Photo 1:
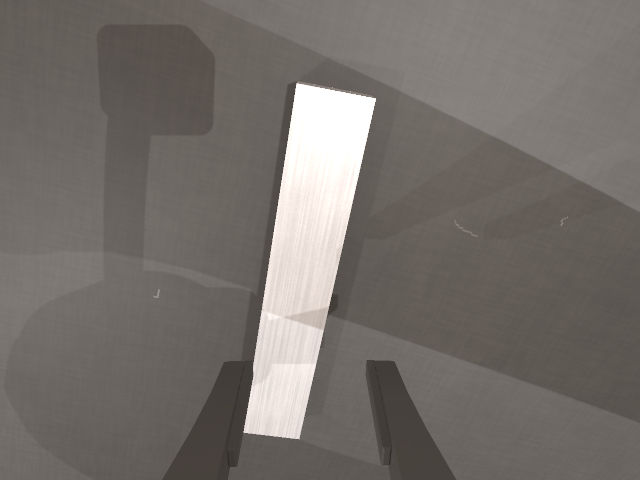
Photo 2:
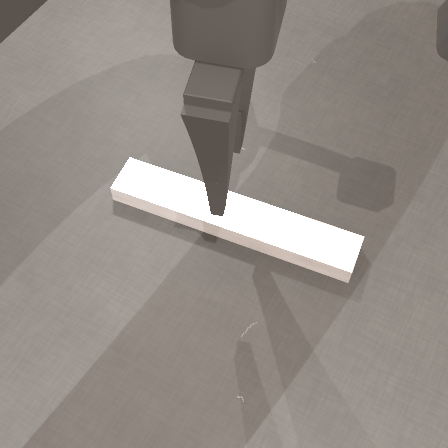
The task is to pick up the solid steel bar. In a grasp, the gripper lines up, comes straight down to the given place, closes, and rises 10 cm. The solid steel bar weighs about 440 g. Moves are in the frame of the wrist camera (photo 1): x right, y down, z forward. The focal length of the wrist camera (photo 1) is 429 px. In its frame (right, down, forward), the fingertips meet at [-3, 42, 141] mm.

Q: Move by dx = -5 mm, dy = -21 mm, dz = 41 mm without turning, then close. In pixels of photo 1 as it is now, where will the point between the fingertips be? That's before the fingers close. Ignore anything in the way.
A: [300, 288]

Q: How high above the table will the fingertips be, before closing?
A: 7 mm

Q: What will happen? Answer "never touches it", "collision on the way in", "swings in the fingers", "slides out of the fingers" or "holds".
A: holds
